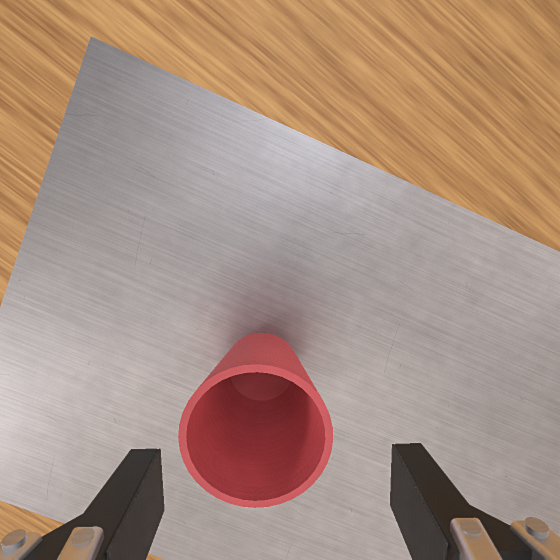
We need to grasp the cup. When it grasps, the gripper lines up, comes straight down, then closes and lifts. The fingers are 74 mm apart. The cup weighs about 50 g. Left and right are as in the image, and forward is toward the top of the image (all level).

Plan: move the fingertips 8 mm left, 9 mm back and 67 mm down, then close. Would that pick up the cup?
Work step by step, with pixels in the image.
Open fingertips: [184, 406] and [332, 403]
Their height above the table: 57 mm
Way in: clear.
The fingers overlap it by 24 mm from their tips.
Width at the pads: 67 mm
Once gripped, the pads press on it head-on.
Weight: about 50 g
Center of mass: [259, 395], 4 mm horizontally from the middle of where it's gripped
The pads can hold that.
Answer: Yes.

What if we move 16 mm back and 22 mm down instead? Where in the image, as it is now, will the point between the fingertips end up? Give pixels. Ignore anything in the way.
[276, 477]

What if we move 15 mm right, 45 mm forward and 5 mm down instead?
[323, 337]

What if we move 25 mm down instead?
[276, 435]

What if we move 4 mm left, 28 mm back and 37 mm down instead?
[268, 480]
